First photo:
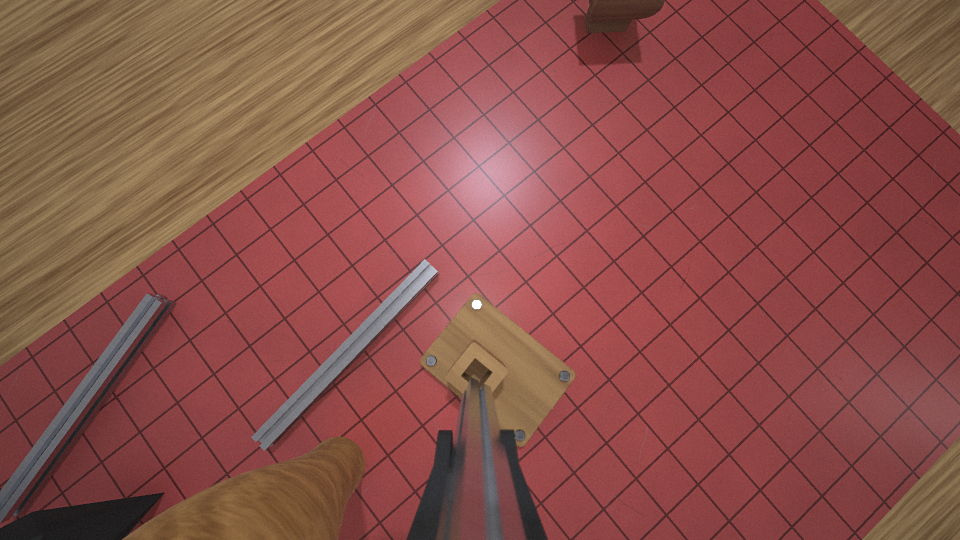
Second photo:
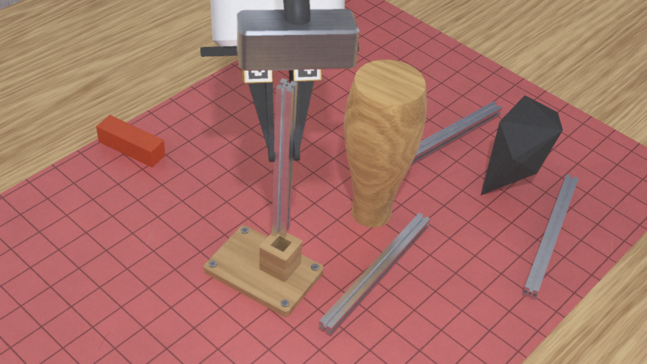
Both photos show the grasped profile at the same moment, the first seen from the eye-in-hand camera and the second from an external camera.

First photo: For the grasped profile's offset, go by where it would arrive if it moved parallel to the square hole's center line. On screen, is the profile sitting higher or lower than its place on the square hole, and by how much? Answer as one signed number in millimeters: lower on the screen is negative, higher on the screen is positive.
-6.8 mm
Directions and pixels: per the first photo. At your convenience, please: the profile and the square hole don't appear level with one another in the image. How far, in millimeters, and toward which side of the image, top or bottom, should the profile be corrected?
Toward the top, 6.8 mm
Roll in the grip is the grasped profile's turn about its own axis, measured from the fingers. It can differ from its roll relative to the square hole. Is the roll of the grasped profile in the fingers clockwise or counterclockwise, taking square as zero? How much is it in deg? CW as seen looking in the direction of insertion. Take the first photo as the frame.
26° clockwise
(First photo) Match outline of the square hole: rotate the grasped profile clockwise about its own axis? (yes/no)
Yes
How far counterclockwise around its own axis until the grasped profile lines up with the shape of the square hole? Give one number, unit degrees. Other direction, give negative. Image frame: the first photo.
-13
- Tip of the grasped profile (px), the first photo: (476, 392)
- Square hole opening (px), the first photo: (476, 374)
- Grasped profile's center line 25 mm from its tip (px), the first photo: (476, 405)
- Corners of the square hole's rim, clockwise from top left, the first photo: (475, 357), (492, 372), (478, 390), (460, 376)
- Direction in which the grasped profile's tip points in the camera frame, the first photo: [-0.01, 0.14, 0.99]
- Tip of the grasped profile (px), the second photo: (280, 229)
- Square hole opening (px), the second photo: (281, 243)
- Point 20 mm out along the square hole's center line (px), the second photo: (281, 224)
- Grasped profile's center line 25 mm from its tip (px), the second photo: (281, 204)
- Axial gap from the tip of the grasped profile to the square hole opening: 7.3 mm
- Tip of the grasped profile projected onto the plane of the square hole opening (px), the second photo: (280, 236)
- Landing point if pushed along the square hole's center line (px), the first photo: (476, 388)
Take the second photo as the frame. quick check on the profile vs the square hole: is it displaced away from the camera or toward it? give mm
away from the camera, 6.8 mm
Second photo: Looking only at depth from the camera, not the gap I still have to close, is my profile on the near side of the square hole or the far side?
It's on the far side.
